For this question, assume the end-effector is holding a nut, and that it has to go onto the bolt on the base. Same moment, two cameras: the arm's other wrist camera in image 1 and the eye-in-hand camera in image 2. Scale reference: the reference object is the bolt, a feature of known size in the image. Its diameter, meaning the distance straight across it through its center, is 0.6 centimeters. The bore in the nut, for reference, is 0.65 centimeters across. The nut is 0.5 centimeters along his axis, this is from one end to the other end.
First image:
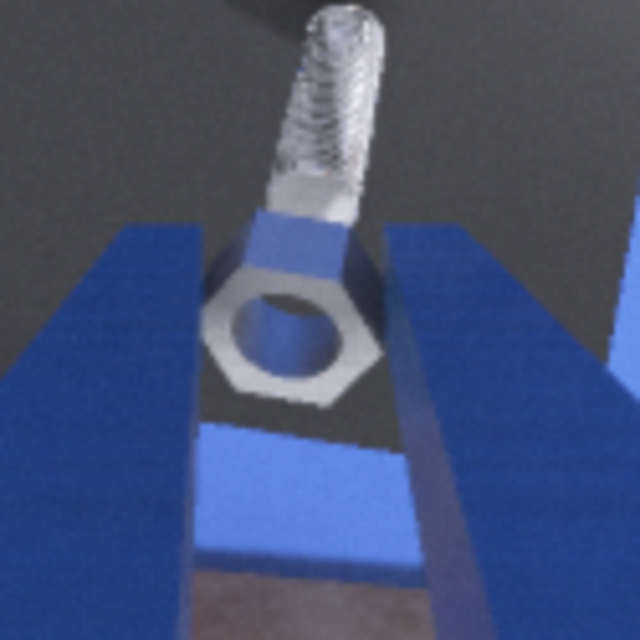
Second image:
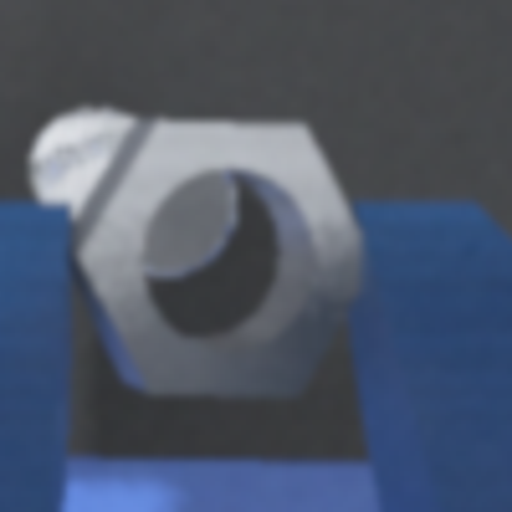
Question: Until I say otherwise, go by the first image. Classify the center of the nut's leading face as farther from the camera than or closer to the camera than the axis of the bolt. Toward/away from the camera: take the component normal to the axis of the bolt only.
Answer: closer

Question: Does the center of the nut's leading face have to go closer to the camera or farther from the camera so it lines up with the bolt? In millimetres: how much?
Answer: farther, 1 mm

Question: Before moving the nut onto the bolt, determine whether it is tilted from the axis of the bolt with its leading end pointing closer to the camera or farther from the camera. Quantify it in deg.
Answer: closer, 3°

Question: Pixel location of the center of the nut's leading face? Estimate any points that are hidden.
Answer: (300, 275)

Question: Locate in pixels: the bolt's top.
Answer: (311, 206)

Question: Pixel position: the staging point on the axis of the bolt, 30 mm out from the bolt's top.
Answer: (231, 589)

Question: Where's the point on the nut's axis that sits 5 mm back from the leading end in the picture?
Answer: (286, 335)

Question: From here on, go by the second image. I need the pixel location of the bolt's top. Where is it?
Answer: (168, 204)

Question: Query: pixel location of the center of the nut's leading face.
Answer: (198, 250)

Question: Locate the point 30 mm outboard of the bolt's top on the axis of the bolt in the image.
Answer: (353, 285)

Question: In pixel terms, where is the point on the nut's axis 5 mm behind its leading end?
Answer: (228, 258)

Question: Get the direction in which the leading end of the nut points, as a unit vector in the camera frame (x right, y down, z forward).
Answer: [-0.19, 0.18, 0.96]

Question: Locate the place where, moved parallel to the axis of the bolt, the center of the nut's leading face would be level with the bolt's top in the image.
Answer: (159, 231)

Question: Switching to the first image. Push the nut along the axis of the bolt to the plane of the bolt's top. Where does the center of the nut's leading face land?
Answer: (317, 193)

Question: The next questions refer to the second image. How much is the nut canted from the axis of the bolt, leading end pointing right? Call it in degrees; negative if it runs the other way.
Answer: -1
